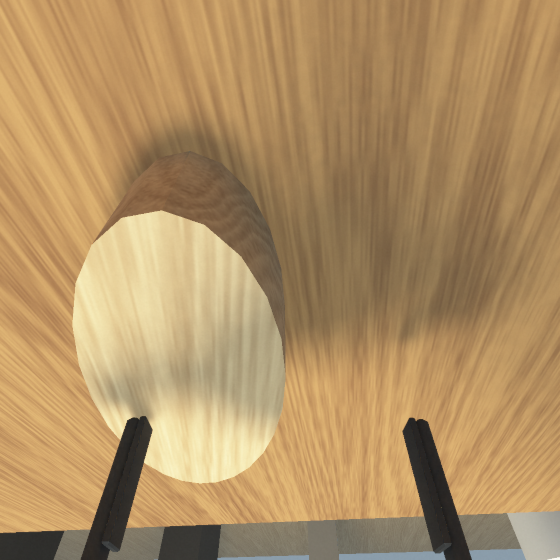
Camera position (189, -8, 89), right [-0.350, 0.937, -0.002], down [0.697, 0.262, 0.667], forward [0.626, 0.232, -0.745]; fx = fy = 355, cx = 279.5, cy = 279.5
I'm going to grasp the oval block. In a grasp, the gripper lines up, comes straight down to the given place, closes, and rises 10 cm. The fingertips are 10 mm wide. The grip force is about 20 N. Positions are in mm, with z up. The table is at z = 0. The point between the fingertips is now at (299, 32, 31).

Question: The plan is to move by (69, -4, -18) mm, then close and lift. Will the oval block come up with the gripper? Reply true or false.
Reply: false
